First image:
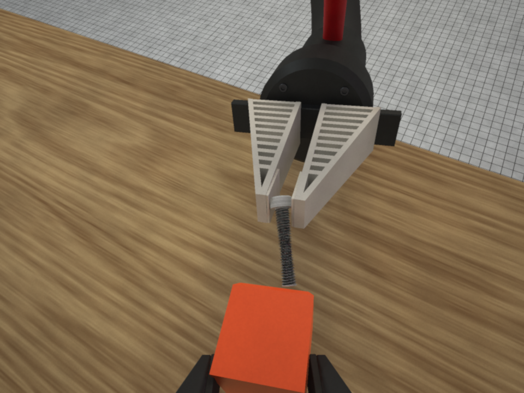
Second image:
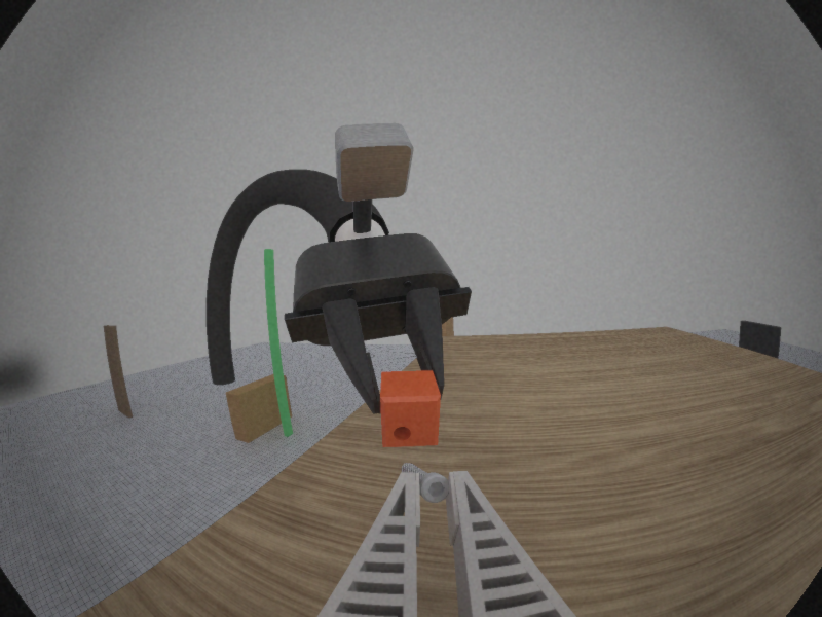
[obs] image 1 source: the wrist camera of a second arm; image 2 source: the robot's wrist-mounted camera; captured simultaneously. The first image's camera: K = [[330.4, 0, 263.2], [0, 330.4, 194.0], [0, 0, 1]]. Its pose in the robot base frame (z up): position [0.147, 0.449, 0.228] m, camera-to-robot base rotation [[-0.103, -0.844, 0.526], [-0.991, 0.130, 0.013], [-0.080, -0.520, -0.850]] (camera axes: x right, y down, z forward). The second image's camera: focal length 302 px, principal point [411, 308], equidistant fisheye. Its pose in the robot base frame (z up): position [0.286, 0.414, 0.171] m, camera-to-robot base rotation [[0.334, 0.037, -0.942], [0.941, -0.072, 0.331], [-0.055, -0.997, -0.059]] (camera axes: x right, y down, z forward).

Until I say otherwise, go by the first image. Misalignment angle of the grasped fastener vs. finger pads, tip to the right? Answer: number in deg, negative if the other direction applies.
+15
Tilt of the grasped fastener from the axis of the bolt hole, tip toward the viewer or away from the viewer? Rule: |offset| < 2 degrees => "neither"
away
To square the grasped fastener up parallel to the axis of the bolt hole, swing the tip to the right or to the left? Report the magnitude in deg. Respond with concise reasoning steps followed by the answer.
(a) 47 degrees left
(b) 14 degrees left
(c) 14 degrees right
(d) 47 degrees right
Tip at [289, 285]
30 mm back along its center line: [282, 209]
If it were straight, that would be at [298, 223]
The difference has a component of 17.3 px to the left
At about 2.35 px/mm, that's 17.3 / 2.35 = 7.4 mm
Its rear end leans asin(7.4 / 30) = 14° that way, so its tip points to the right
Final answer: b
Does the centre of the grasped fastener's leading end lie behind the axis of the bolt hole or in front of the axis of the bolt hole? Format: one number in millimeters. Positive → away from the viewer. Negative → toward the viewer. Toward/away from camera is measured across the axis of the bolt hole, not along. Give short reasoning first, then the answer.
The first image: tip at [289, 285], bolt hole at [287, 309]
The second image: tip at [407, 469], bolt hole at [402, 433]
Let g be the gap along the axis, d the offset away from the first image's camera, and s the offset to the right in the first image
s ≈ -0.7 mm
In the first image it looks 8.6 mm out along the axis: 0.93 g - 0.36 d = 8.6
In the second image it looks 15.2 mm out along the axis: 0.59 g + 0.81 d + 0.04 s = 15.2
Solving: g = 12.9 mm, d = 9.4 mm
Final answer: +9.4
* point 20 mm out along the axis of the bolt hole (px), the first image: [295, 258]
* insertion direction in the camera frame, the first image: [-0.19, 0.75, -0.63]
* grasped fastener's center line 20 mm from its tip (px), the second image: [421, 479]
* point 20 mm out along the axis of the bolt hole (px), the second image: [404, 464]
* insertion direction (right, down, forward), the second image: [-0.07, -0.21, 0.97]
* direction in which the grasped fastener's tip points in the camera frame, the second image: [-0.25, 0.32, 0.91]
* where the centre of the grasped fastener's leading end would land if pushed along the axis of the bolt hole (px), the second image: [406, 450]
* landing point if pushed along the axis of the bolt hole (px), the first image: [284, 318]
